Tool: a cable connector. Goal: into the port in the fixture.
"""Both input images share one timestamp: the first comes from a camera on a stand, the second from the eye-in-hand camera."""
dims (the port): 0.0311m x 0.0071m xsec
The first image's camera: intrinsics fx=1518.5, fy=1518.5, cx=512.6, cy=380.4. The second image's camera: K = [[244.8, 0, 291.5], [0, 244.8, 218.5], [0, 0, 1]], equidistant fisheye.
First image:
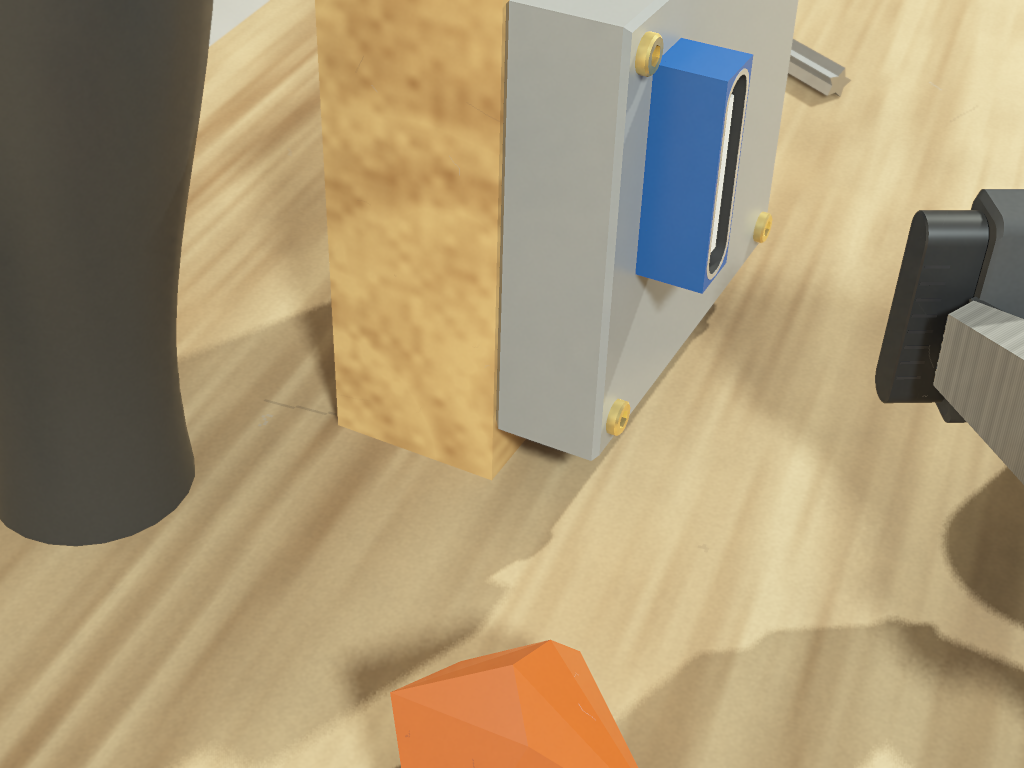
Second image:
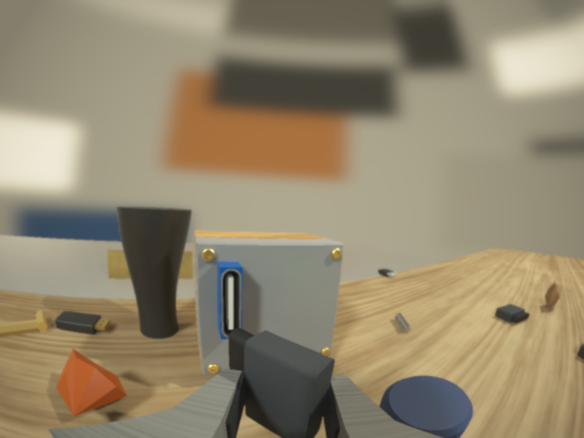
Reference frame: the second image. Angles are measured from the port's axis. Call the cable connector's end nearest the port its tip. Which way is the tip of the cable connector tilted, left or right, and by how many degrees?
Left, 30 degrees
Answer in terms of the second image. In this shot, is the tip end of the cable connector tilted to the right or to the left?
It's tilted to the left.
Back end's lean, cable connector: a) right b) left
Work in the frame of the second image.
a
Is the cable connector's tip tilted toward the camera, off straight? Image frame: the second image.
Yes.
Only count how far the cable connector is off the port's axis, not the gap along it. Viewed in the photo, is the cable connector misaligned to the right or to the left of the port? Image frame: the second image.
Left
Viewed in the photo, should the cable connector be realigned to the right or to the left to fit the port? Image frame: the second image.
Right
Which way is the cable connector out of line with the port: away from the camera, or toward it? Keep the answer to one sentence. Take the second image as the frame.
It is out of line away from the camera.
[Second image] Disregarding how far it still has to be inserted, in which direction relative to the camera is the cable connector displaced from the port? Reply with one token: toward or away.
away
